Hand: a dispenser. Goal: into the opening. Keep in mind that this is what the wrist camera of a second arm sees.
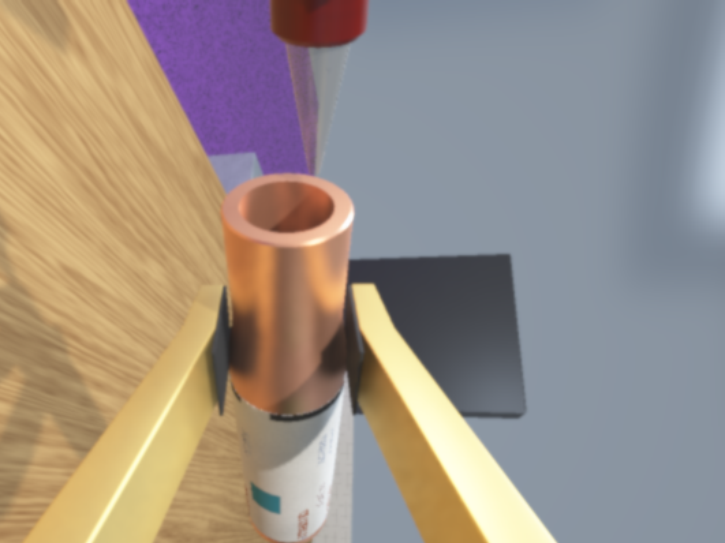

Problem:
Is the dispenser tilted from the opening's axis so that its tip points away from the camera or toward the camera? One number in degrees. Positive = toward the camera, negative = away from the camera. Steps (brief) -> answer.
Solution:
If it were straight, the dispenser would be seen about 62° from end-on
It's seen about 61° from end-on
Its back end leans 62 - 61 = 1° toward the camera, so its tip points away from the camera
Answer: -1
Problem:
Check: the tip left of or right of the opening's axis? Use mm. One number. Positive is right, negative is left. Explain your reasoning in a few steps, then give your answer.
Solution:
Tip at (314, 172), opening at (287, 205)
Gap along the axis ≈ 2.8 mm
Pushed straight in, it lands at (313, 185)
Its miss has a component of 26.4 px right
Scale that way ≈ 5.23 px/mm
Offset = 26.4 / 5.23 = 5.0 mm
Answer: 5.0
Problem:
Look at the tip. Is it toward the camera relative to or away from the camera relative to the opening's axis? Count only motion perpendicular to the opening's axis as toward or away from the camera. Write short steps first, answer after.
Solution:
Tip at (314, 172), opening at (287, 205)
Gap along the axis ≈ 2.8 mm
Pushed straight in, it lands at (313, 185)
Its miss has a component of 20.3 px away from the camera
Scale that way ≈ 2.77 px/mm
Offset = 20.3 / 2.77 = 7.3 mm
Answer: away
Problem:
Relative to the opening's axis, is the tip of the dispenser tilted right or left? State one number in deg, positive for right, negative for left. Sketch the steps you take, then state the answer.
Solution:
Tip at (314, 172)
20 mm back along its center line: (317, 60)
If it were straight, that would be at (318, 59)
The difference has a component of 1.4 px left
At about 6.14 px/mm, that's 1.4 / 6.14 = 0.2 mm
Its back end leans asin(0.2 / 20) = 1° that way, so its tip points right
Answer: 1
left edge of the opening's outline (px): (239, 204)
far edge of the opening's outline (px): (288, 181)
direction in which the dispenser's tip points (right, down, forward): [0.01, 0.69, 0.73]
